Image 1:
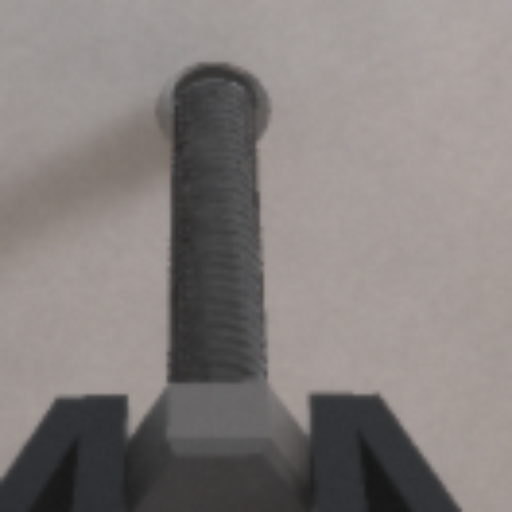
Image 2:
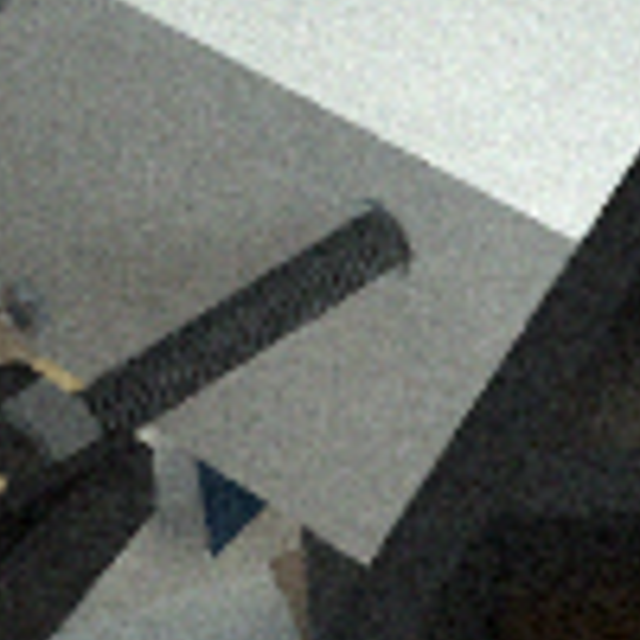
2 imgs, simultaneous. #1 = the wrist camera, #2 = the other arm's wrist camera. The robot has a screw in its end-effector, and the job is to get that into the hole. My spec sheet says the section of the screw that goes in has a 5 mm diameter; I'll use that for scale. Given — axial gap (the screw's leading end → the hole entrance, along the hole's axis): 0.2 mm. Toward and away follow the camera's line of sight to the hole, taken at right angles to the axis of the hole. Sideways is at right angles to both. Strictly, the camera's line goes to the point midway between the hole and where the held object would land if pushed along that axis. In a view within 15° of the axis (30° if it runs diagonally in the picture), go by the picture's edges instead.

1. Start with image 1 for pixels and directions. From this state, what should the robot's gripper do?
It's lined up and straight, so slide it straight in.

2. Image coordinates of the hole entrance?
x=213, y=111

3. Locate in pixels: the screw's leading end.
x=213, y=111

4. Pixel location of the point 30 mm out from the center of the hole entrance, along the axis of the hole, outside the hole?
x=215, y=457

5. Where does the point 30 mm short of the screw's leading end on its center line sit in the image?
x=218, y=456

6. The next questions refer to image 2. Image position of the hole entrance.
x=381, y=239

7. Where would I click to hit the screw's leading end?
x=380, y=239

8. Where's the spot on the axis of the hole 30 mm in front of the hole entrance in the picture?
x=65, y=438

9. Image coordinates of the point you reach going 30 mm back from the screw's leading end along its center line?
x=64, y=438

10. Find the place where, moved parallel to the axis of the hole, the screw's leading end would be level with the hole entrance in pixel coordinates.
x=381, y=238

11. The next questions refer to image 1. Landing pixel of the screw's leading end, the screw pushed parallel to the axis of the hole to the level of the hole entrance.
x=213, y=109
